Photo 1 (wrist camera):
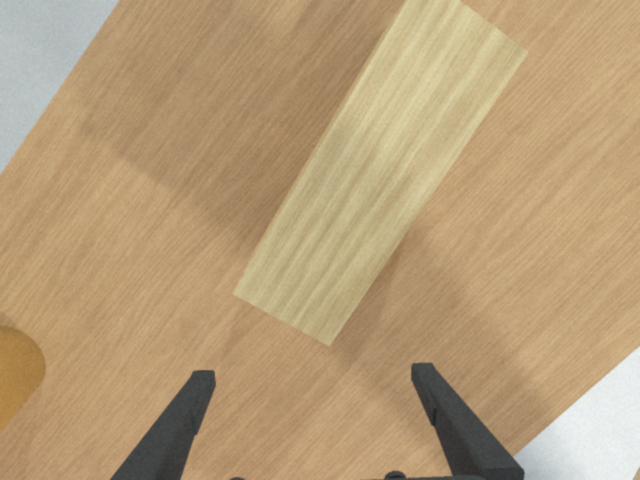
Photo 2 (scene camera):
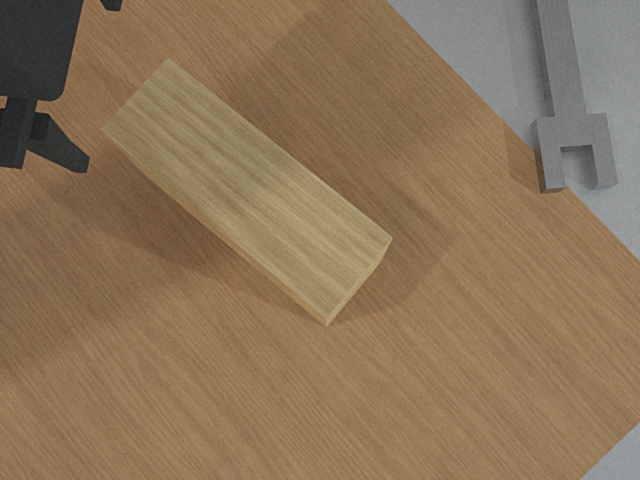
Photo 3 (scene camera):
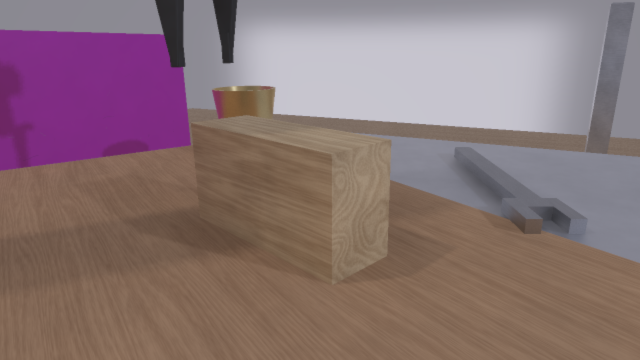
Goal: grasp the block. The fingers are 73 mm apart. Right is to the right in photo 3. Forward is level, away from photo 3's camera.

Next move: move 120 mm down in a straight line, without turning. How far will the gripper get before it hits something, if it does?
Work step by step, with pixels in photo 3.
Path of the gripper's tip: [206, 64] to [218, 208]
Height above the table: 126 mm to 6 mm
After 100 mm, the body of the gripper hits the block at [225, 118].
Answer: About 100 mm
